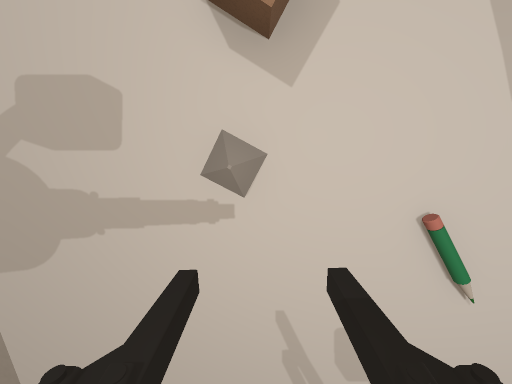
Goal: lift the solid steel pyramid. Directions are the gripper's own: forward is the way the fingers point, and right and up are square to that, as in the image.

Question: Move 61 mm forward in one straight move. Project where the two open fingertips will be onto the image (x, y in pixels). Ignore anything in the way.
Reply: [221, 231] and [301, 230]

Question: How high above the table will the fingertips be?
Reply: 52 mm

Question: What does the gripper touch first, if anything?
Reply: Nothing
